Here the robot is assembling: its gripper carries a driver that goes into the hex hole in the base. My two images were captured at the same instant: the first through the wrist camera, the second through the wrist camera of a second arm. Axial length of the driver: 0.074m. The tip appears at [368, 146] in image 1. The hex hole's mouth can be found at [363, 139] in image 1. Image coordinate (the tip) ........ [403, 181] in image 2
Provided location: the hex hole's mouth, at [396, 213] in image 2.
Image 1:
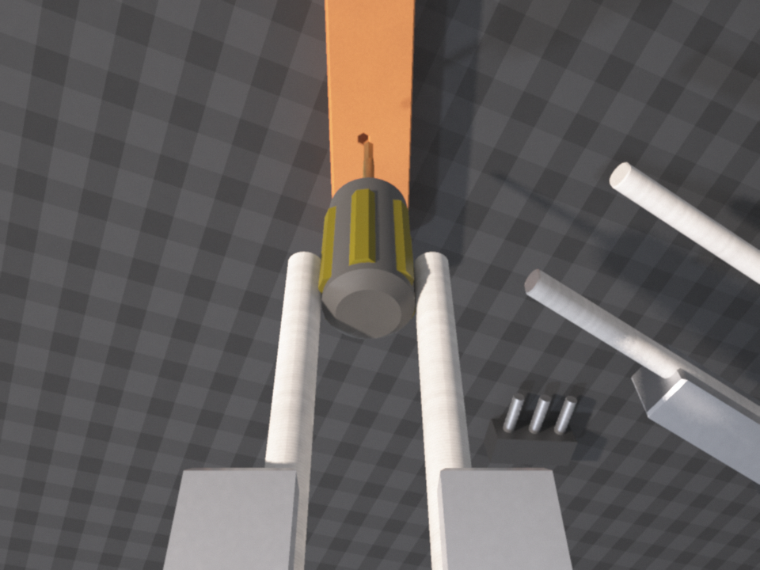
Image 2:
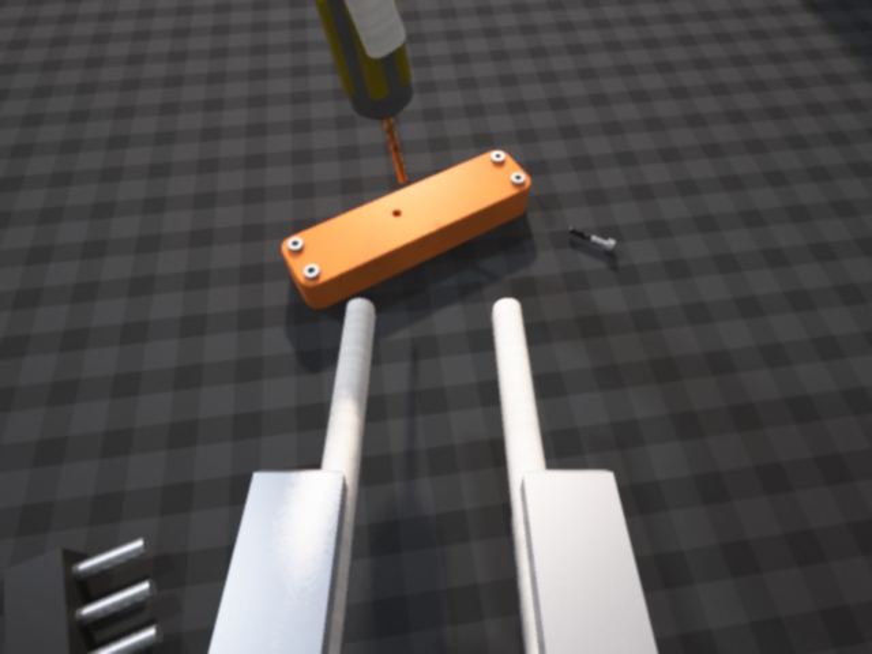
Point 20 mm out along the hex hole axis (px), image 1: [369, 163]
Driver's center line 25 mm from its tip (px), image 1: [368, 190]
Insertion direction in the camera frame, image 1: [-0.09, -0.53, 0.84]
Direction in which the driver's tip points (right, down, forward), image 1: [0.00, -0.63, 0.77]
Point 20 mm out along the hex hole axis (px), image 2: [394, 174]
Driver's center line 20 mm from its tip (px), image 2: [391, 136]
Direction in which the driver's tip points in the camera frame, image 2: [0.14, 0.50, 0.85]
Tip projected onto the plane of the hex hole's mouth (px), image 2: [405, 210]
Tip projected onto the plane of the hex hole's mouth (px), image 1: [364, 128]
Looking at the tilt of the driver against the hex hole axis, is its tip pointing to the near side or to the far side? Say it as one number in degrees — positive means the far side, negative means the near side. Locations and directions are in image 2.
-1
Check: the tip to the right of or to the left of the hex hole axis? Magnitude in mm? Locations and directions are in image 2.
3.2 mm right
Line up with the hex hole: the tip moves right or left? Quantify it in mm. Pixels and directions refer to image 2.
3.2 mm left
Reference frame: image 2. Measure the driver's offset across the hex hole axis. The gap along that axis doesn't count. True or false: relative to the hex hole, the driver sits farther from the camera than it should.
True
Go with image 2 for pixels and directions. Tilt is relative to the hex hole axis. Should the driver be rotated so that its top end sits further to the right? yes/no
yes
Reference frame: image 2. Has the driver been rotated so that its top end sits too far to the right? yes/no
no
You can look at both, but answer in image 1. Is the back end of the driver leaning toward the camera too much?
No
